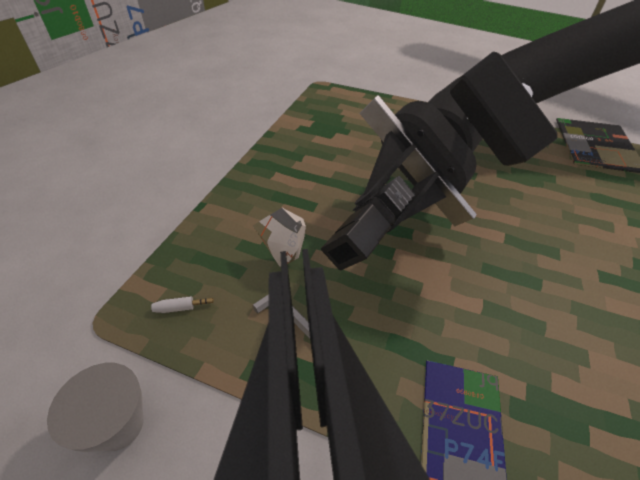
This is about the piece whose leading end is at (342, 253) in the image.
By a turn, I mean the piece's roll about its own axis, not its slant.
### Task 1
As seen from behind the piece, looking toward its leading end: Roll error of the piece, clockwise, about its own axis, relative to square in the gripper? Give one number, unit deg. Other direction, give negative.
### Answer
0.0
